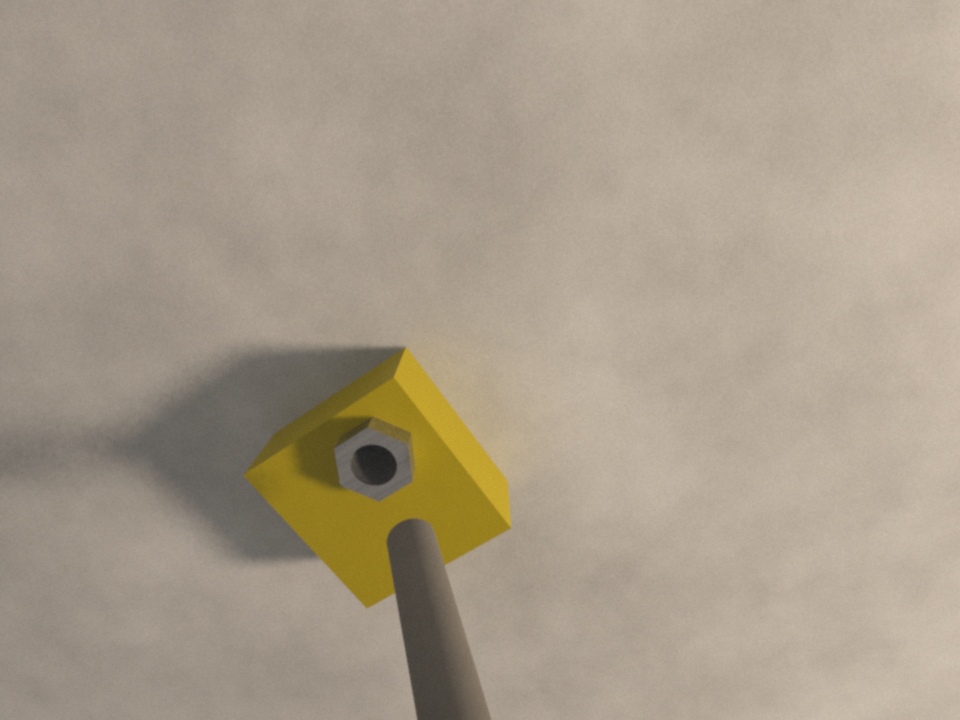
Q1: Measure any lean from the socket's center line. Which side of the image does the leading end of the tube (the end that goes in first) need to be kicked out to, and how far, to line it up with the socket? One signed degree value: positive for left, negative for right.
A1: -14.8°
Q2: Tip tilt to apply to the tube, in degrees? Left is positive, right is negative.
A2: -14.8°
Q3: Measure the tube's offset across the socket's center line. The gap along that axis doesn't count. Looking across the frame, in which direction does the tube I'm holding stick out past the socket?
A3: To the right.
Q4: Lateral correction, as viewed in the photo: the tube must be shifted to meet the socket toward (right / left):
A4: Left
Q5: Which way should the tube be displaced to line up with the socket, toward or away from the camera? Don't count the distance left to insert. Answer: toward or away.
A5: toward
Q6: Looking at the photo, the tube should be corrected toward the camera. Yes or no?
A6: Yes
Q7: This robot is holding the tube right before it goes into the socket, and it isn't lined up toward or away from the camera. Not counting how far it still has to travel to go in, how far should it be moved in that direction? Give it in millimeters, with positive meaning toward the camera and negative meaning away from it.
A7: +5.1 mm
